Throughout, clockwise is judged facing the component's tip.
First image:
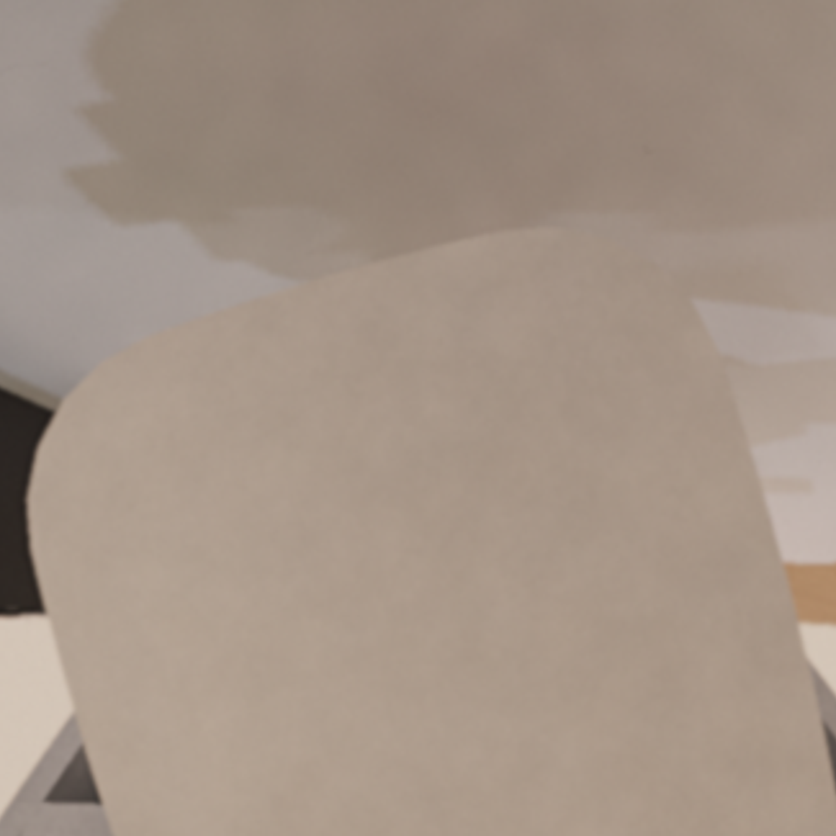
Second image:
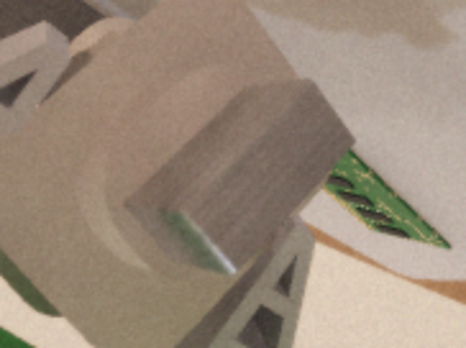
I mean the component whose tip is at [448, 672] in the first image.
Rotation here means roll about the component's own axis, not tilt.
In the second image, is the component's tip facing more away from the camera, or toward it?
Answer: Toward
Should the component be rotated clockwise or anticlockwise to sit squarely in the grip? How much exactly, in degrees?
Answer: Anticlockwise, 15°
